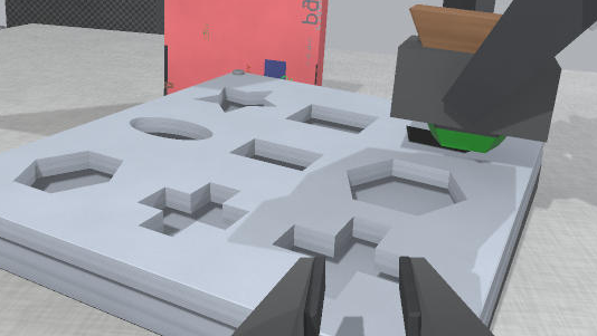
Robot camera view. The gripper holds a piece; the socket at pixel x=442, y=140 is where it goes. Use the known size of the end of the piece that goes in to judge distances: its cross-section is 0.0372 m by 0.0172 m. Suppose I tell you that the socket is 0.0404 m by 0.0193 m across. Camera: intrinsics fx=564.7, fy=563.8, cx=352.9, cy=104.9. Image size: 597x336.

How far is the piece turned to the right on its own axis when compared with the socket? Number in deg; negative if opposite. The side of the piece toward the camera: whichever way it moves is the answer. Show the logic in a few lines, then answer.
Across its leading end, its midline runs from (431, 139) to (497, 150)
Matched to the socket, that would run from (432, 137) to (496, 152)
So it's rolled about 10° to the right
Answer: 10
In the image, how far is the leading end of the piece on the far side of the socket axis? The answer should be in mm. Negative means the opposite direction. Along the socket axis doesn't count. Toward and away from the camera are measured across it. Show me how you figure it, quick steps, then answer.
Leading end at (464, 144), socket at (442, 140)
Gap along the axis ≈ 5.7 mm
Pushed straight in, it lands at (462, 157)
Its miss has a component of 14.4 px nearer to the camera
Scale that way ≈ 0.86 px/mm
Offset = 14.4 / 0.86 = 16.7 mm
Answer: -16.7
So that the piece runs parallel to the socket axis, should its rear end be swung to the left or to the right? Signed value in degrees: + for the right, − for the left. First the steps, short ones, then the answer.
Leading end at (464, 144)
50 mm back along its center line: (483, 22)
If it were straight, that would be at (479, 22)
The difference has a component of 4.1 px to the right
At about 2.68 px/mm, that's 4.1 / 2.68 = 1.5 mm
Its rear end leans asin(1.5 / 50) = 2° that way, so its leading end points to the left
Answer: -2
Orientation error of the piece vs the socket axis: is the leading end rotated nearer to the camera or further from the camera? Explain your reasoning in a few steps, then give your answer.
If it were straight, the piece would be seen about 69° from end-on
It's seen about 72° from end-on
Its rear end leans 72 - 69 = 3° further from the camera, so its leading end points nearer to the camera
Answer: Nearer
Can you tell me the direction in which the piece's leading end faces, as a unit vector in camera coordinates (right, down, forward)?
[-0.10, 0.96, 0.27]
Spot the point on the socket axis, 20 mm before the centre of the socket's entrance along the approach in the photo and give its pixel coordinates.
(447, 97)
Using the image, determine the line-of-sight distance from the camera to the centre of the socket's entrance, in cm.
25.3 cm
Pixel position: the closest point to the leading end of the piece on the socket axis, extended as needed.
(443, 128)
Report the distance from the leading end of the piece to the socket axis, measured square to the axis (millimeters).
19.2 mm
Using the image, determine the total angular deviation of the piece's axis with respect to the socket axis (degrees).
3 degrees
